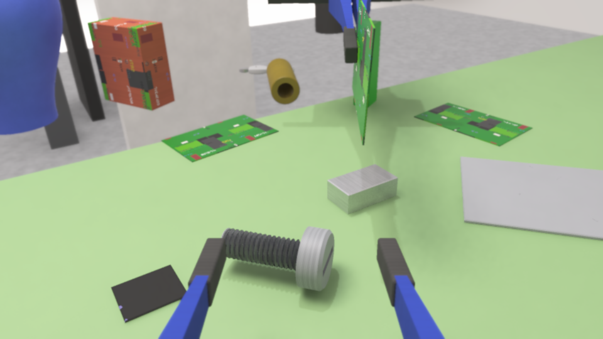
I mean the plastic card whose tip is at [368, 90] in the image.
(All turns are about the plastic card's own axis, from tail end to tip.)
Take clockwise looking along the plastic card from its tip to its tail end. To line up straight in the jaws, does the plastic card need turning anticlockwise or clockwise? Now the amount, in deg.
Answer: anticlockwise, 3°
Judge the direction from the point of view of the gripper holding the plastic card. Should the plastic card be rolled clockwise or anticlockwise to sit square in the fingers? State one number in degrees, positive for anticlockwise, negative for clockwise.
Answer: -3
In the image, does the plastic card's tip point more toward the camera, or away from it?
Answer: toward
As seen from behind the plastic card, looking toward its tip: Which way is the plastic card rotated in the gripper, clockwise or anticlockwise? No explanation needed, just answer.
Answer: anticlockwise
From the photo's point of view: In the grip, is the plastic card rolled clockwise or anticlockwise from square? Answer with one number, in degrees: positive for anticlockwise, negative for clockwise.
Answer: -3
